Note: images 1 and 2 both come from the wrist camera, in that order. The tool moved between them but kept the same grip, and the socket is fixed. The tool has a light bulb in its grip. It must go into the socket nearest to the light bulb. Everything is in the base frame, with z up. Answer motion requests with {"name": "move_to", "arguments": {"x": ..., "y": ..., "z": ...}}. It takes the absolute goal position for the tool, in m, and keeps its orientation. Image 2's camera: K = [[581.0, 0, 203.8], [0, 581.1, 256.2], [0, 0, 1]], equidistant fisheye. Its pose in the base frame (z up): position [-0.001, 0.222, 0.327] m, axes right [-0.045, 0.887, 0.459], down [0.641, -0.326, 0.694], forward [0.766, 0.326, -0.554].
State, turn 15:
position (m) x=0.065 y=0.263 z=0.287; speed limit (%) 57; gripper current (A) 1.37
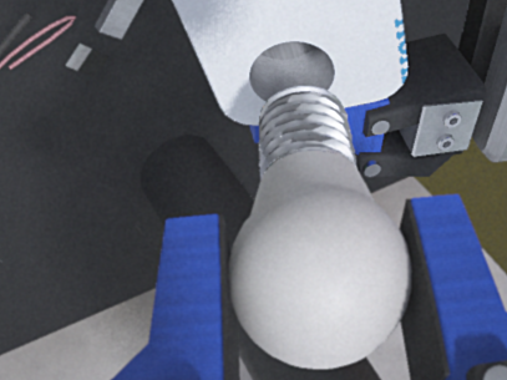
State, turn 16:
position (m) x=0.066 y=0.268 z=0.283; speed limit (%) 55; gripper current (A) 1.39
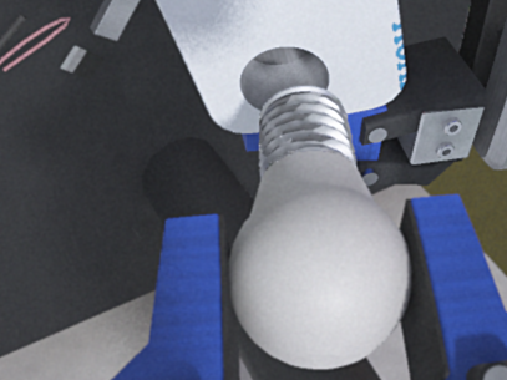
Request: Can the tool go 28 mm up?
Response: {"name": "move_to", "arguments": {"x": 0.066, "y": 0.268, "z": 0.311}}
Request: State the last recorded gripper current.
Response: 1.39 A
